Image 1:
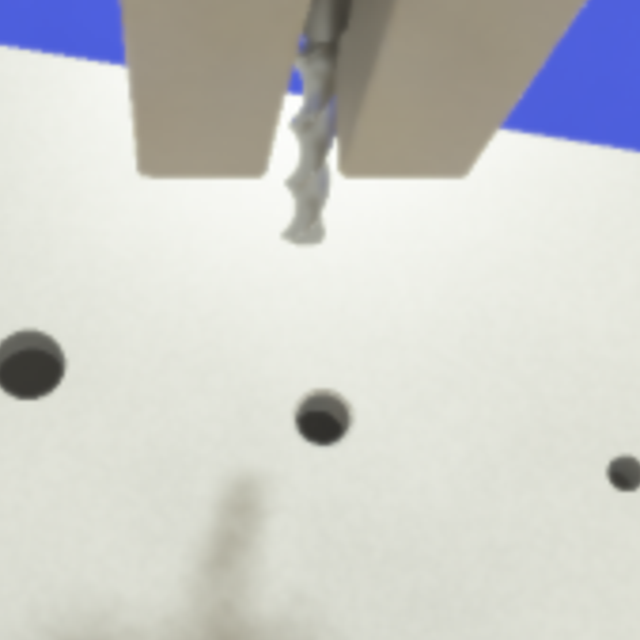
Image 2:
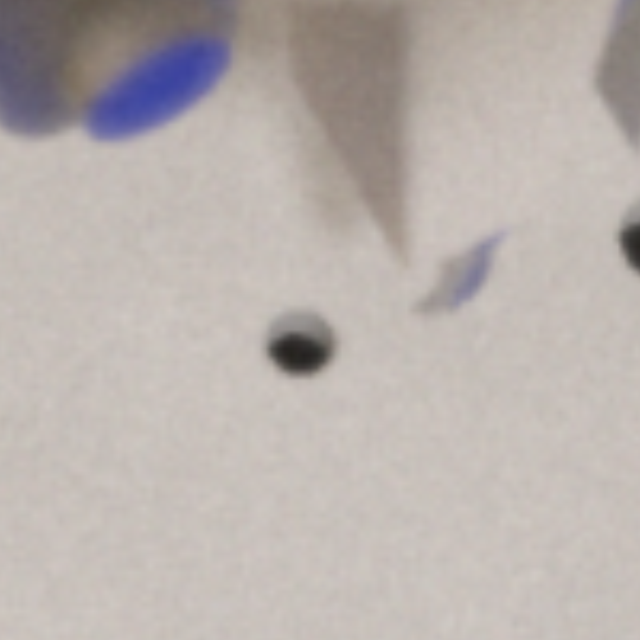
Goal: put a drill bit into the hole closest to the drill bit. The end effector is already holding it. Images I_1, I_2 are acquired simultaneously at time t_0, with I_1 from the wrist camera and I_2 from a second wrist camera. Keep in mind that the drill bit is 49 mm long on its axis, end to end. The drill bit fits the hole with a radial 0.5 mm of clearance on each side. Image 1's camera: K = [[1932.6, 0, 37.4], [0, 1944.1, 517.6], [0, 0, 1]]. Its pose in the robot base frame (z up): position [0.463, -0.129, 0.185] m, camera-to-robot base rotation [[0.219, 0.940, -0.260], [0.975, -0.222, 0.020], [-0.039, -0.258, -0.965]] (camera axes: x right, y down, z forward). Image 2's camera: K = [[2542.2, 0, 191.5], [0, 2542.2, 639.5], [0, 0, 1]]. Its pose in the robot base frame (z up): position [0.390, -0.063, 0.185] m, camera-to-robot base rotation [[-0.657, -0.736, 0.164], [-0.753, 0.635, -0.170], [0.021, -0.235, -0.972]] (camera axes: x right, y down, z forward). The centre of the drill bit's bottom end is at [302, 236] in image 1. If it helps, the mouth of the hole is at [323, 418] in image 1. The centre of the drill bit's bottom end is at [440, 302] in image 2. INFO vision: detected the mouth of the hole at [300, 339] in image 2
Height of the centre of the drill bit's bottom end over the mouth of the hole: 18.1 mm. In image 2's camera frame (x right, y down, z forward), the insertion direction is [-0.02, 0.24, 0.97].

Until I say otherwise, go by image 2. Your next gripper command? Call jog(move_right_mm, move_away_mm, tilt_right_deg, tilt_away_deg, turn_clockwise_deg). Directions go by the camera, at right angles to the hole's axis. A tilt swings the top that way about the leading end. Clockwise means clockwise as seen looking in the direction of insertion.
jog(-6.9, 3.1, -4, 0, 0)
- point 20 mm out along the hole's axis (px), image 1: [354, 323]
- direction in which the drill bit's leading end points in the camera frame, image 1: [0.09, 0.29, 0.95]
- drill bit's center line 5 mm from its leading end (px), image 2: [459, 266]
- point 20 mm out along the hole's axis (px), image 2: [325, 201]
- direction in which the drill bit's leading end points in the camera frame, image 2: [-0.08, 0.23, 0.97]
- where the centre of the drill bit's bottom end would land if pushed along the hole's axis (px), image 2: [404, 416]
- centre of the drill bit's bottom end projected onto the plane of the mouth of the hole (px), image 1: [280, 331]

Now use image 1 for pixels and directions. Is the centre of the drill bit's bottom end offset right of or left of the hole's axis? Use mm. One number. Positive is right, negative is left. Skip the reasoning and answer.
-4.9

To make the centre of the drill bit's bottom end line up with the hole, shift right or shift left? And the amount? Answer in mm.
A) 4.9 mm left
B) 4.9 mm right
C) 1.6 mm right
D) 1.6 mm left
B
